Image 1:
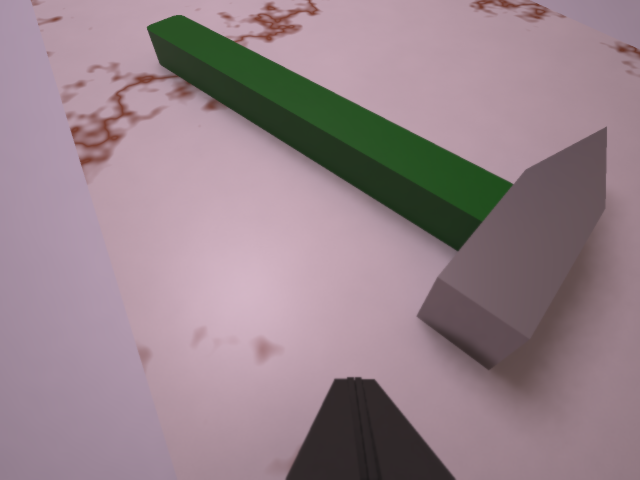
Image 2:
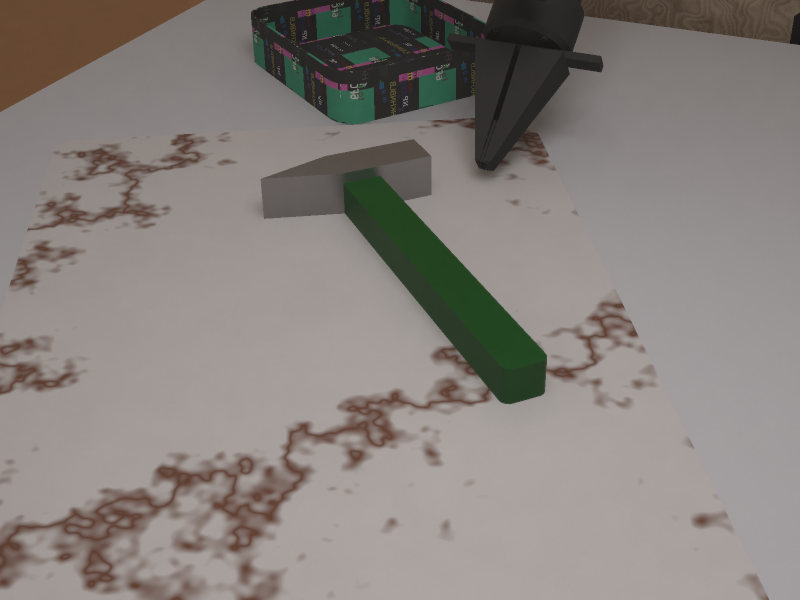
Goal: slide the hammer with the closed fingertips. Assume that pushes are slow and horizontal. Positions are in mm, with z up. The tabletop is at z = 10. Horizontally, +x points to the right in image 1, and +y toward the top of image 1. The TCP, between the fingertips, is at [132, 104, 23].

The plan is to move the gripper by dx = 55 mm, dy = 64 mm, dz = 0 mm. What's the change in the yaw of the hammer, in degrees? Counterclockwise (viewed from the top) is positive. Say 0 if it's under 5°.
0

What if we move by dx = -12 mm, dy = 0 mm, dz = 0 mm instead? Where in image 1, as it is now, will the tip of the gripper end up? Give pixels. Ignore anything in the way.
[311, 394]

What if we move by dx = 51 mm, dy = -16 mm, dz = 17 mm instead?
[592, 454]

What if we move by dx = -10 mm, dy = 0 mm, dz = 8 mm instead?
[318, 387]
